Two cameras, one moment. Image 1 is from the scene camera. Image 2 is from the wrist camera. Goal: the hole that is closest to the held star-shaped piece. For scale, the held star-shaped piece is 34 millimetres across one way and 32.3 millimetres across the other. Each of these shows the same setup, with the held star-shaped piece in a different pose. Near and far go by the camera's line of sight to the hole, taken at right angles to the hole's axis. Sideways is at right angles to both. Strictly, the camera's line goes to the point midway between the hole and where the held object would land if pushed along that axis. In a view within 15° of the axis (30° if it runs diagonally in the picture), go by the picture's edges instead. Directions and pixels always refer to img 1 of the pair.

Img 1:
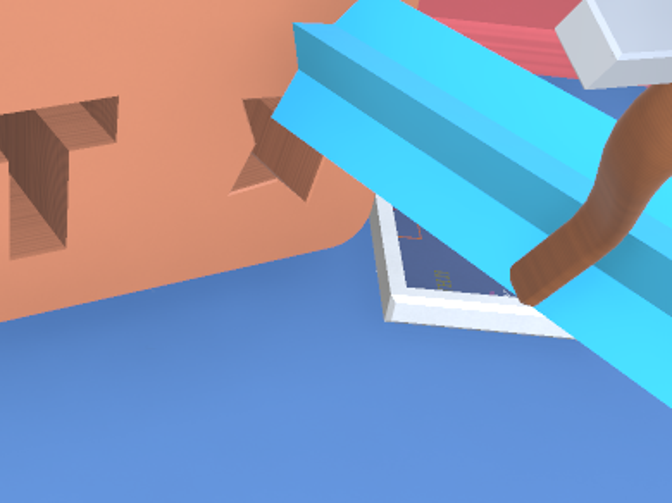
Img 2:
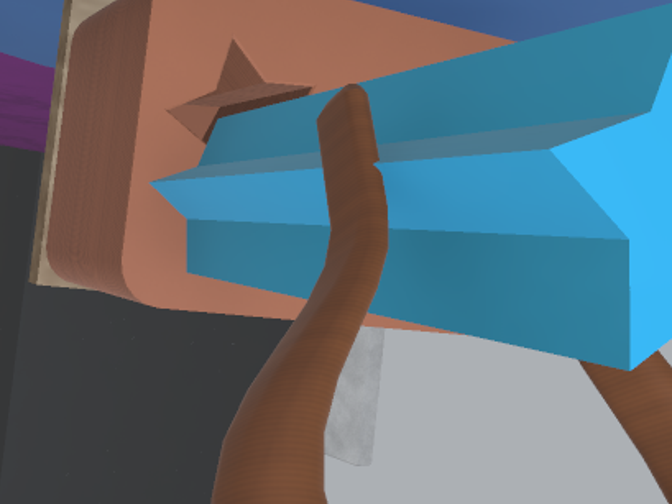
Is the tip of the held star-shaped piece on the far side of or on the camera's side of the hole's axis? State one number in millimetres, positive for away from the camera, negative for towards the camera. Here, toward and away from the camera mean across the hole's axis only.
-7.3
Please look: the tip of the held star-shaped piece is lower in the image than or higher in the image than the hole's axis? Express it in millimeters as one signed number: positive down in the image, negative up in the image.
-16.8
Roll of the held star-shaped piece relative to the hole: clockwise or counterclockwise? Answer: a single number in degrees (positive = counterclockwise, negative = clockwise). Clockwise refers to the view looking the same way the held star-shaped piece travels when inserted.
-5.2
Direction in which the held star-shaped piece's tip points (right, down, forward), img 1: [-0.50, -0.59, 0.64]

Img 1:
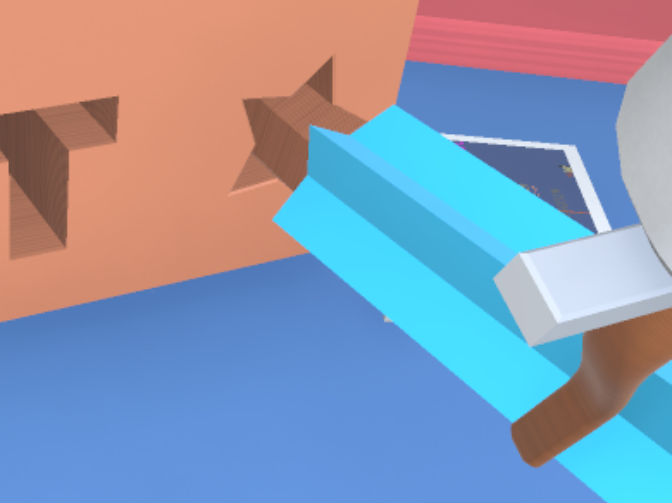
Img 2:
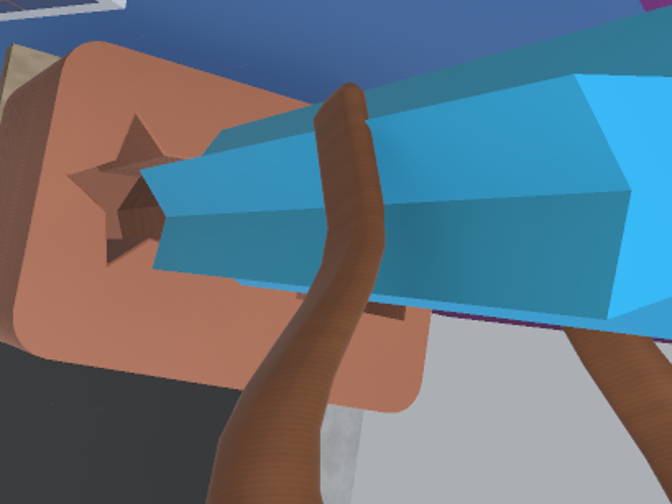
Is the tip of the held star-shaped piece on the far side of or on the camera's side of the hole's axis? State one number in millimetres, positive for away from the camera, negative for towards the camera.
-6.7
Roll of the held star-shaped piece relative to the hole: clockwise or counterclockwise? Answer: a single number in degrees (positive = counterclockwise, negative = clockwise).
-16.6
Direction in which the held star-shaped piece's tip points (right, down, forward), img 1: [-0.47, -0.58, 0.66]

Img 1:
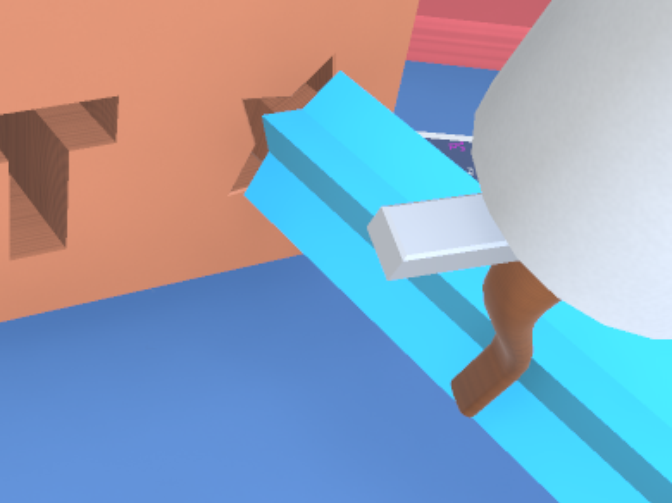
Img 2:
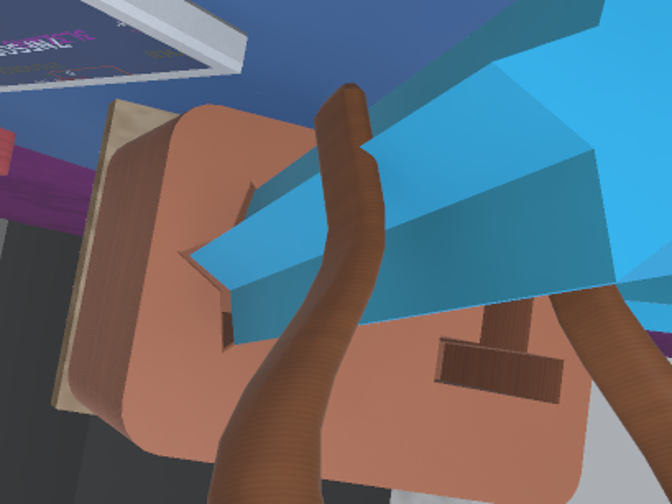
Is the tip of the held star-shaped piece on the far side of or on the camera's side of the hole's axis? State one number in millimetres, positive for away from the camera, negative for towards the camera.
-0.2
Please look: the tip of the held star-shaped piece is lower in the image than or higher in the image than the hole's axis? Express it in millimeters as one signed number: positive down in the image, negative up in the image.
-0.1
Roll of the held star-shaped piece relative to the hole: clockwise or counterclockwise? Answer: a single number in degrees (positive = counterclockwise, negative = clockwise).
0.0
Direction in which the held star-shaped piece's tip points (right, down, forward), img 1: [-0.52, -0.66, 0.54]
